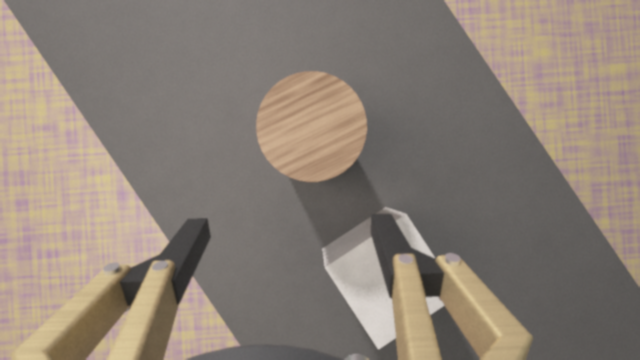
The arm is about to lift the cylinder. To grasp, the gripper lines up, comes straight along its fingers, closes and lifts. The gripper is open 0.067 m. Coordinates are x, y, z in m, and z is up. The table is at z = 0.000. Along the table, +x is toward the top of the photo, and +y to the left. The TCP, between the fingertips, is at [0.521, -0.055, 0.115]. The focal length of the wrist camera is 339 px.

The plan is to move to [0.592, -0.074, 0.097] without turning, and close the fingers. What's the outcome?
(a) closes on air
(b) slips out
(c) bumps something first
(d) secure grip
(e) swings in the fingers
b
